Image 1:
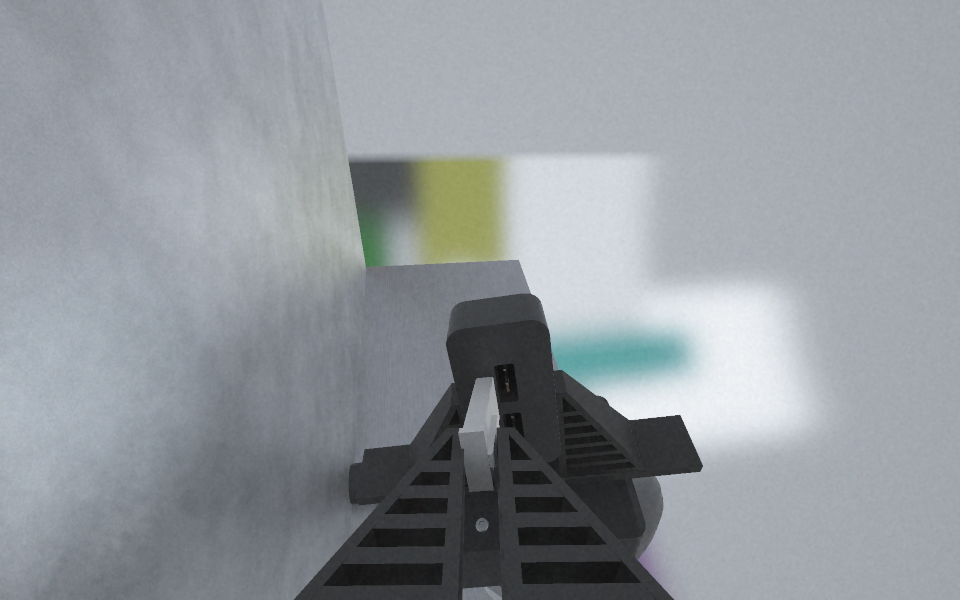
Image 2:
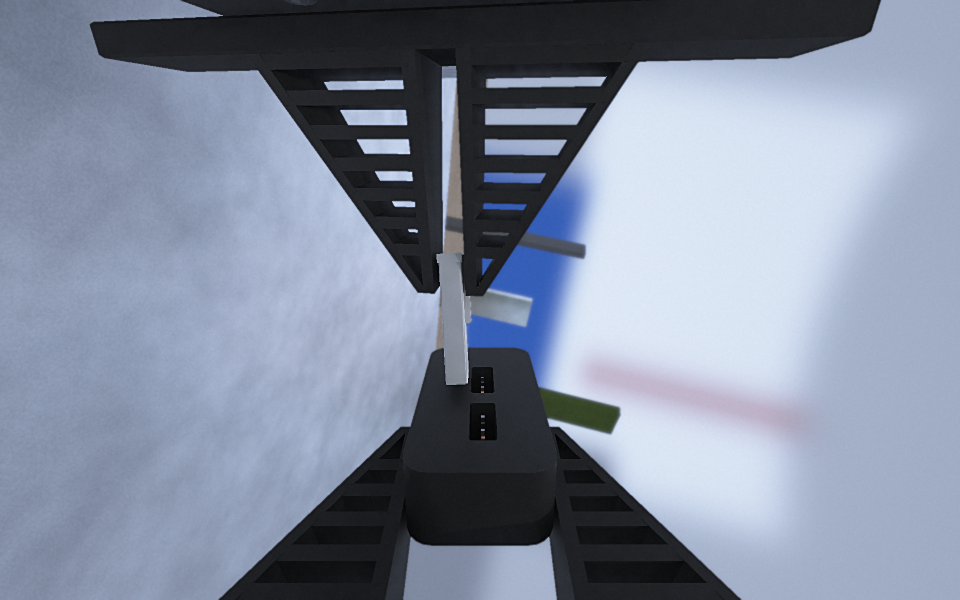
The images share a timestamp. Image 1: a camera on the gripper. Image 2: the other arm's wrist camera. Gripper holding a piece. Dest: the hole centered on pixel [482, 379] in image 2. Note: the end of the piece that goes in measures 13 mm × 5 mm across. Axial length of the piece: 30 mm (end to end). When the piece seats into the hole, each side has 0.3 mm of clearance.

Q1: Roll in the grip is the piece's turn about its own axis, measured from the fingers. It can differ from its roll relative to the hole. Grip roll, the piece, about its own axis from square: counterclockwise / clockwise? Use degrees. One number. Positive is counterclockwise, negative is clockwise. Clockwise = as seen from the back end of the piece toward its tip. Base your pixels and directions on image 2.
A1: 8.6

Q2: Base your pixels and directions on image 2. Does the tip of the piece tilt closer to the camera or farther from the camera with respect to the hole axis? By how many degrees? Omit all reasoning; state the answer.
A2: 14.2 deg closer

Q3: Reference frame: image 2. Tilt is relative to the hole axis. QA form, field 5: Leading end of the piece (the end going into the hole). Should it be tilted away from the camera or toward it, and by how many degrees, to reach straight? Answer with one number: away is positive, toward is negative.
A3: 14.2°

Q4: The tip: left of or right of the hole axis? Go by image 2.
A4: left

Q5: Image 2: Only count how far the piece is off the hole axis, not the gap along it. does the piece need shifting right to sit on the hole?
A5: yes

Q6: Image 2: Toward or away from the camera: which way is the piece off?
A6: Toward the camera

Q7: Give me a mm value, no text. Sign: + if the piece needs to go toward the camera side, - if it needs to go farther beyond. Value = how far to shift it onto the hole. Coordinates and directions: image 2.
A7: -2.7
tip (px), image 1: (487, 398)
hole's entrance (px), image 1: (506, 383)
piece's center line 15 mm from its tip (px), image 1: (482, 425)
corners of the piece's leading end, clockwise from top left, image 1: (475, 378), (493, 376), (499, 417), (482, 419)
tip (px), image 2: (458, 378)
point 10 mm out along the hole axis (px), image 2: (482, 342)
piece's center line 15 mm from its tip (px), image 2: (454, 316)
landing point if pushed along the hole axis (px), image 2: (458, 384)
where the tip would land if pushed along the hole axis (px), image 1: (487, 393)

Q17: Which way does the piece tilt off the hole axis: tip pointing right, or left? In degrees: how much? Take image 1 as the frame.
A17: 4.6 deg right

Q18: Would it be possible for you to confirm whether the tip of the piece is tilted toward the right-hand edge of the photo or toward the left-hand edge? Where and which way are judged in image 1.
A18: It is tilted toward the right-hand edge.
